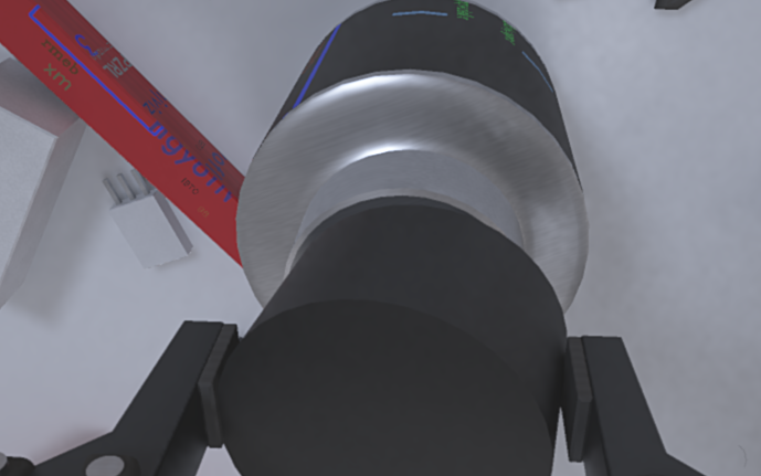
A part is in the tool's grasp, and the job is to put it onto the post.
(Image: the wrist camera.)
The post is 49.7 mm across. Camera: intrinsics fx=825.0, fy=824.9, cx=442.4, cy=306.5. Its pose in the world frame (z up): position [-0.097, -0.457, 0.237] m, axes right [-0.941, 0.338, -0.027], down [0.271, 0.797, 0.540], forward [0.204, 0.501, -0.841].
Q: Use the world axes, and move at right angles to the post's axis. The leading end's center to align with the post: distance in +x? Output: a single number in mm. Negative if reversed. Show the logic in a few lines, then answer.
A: Move right ≈ -4.0 mm, along [-0.90, 0.43, 0.00]
Move away from the camera ≈ 2.4 mm, along [0.43, 0.90, 0.00]
x: -4.0 × -0.9 + 2.4 × 0.43 = 4.6 mm
=> 4.6
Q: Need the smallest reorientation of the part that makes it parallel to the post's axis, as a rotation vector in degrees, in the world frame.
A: [-4, -9, 0]
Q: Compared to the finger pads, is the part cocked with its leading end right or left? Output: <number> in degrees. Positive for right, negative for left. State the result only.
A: 10
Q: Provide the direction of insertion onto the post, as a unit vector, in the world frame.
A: [0.00, 0.00, -1.00]
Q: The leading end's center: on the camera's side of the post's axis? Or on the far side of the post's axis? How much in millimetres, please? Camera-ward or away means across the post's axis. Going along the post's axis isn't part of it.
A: camera's side, 2.4 mm
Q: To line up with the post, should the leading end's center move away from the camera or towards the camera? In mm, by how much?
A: away, 2.4 mm
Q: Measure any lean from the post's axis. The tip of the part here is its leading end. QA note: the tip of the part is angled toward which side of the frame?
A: Right
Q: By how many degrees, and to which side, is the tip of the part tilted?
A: 10° to the right
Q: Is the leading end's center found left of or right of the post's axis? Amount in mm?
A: right, 4.0 mm
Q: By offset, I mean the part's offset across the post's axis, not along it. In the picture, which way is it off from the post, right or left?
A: right
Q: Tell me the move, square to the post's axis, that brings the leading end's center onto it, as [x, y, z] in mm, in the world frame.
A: [4.6, 0.4, 0.0]
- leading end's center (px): (423, 334)
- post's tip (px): (405, 303)
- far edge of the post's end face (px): (396, 395)
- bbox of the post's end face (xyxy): [287, 195, 523, 396]
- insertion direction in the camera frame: [0.03, -0.54, 0.84]
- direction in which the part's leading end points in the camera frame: [0.20, -0.52, 0.83]
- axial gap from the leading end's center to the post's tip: 13.7 mm
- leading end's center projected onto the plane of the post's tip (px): (426, 295)
